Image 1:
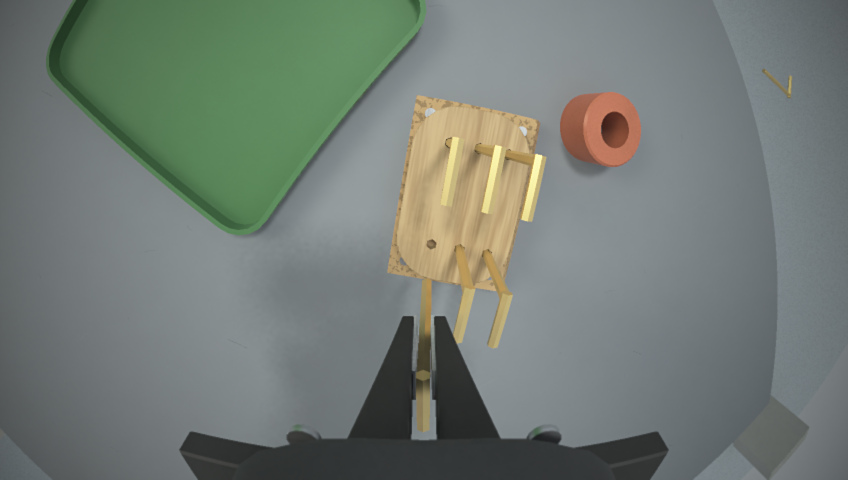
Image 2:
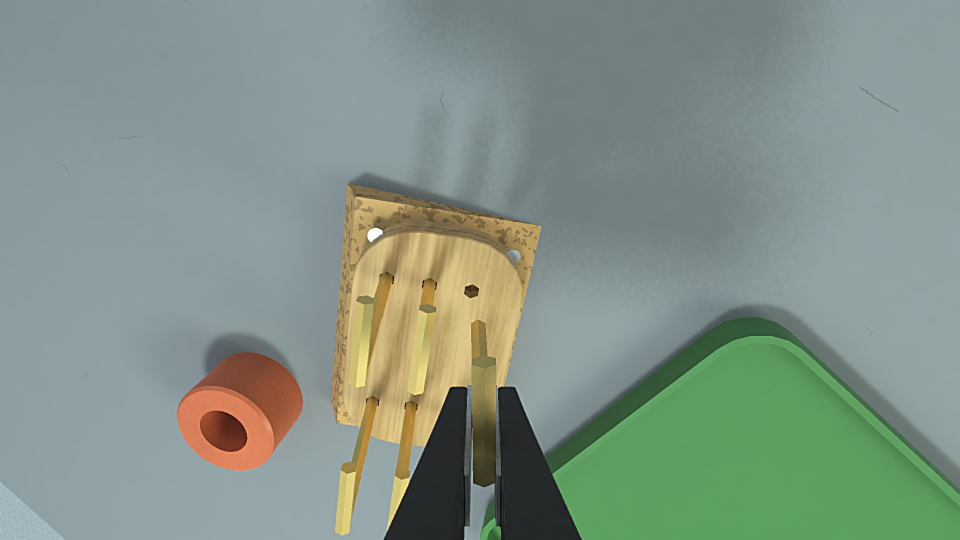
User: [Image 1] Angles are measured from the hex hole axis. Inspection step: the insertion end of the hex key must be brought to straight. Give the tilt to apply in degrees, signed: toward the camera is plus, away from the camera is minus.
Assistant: -6°
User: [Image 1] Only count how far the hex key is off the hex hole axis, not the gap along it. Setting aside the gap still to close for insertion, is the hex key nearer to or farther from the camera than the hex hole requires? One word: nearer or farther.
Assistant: farther
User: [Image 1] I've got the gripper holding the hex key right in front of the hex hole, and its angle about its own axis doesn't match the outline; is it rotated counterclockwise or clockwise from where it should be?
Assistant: It's rotated 10° counterclockwise from where it should be.
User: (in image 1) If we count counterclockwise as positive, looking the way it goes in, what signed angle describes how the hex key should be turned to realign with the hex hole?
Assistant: -10°
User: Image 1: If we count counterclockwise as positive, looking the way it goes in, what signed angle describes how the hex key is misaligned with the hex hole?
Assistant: 10°
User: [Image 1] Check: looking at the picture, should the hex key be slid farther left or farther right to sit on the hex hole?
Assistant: Farther right
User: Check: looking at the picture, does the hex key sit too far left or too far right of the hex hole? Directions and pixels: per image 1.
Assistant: Too far left
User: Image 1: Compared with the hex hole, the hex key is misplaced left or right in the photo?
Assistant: Left
